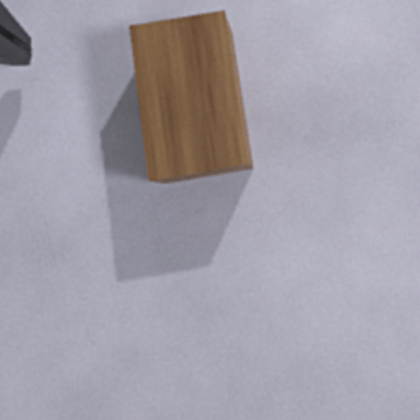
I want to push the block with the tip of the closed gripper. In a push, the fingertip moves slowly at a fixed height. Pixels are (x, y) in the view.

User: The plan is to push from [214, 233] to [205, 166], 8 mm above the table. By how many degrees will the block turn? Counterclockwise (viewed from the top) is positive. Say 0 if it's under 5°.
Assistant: 0

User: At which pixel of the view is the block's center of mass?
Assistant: [194, 100]

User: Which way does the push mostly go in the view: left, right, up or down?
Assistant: up
